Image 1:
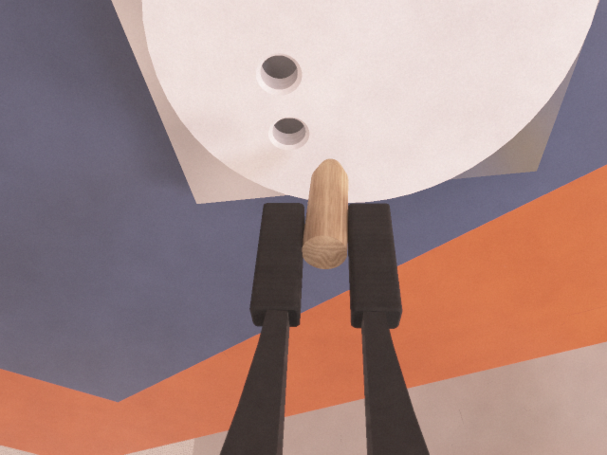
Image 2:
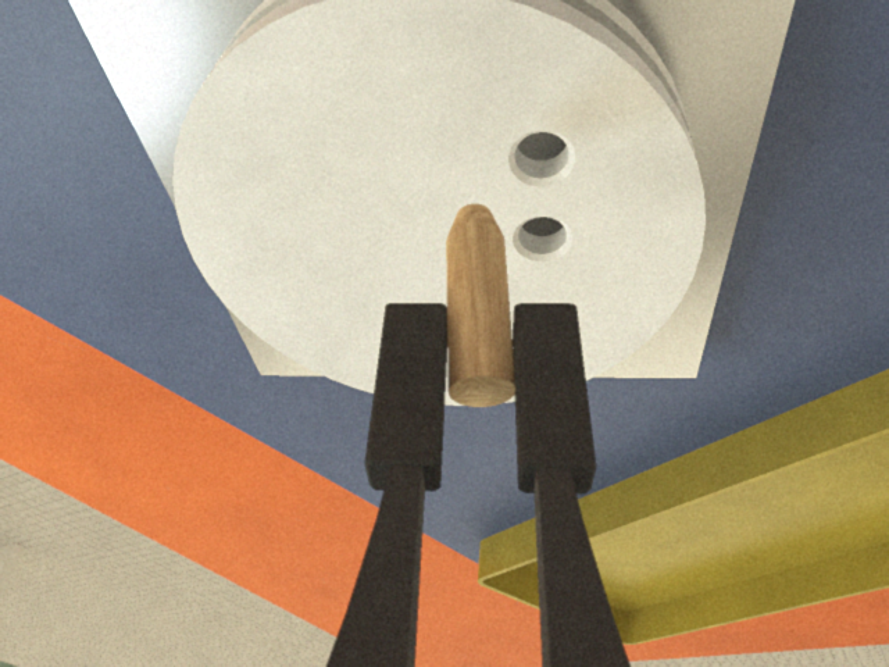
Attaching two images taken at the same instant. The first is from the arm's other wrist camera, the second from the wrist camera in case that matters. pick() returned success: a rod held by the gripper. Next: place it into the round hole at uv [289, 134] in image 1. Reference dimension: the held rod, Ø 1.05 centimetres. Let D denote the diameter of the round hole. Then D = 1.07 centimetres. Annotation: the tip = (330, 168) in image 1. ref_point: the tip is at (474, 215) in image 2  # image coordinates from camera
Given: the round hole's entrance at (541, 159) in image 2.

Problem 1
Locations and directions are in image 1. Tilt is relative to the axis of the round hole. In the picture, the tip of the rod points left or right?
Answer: right

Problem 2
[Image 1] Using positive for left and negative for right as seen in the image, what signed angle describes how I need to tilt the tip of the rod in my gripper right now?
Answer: 5.7°

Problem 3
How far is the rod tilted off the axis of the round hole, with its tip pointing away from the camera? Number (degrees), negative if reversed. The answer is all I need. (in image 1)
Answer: 9.1

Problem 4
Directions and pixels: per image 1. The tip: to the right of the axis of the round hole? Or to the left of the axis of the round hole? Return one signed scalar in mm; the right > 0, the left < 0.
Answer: 12

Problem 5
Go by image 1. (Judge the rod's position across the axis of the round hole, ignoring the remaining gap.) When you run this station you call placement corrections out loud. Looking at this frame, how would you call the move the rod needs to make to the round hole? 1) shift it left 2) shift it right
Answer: 1
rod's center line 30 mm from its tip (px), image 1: (325, 235)
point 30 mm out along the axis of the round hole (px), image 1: (289, 201)
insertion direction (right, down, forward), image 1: [-0.02, -0.75, 0.66]
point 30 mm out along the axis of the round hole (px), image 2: (540, 263)
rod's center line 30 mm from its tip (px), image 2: (480, 357)
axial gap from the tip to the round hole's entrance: 18 mm
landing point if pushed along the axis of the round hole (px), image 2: (480, 159)
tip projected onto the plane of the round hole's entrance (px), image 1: (327, 131)
